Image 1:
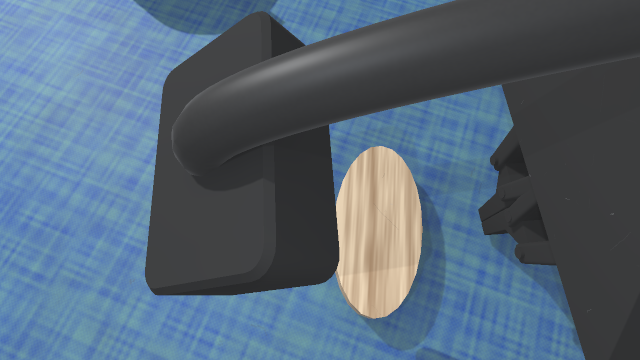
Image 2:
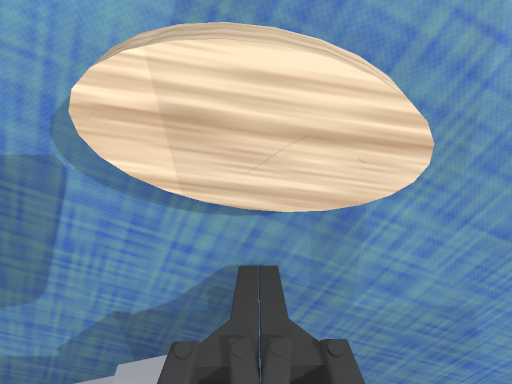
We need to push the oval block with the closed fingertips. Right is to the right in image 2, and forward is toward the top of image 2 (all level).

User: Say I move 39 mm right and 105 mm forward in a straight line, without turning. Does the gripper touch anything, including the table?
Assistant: Yes
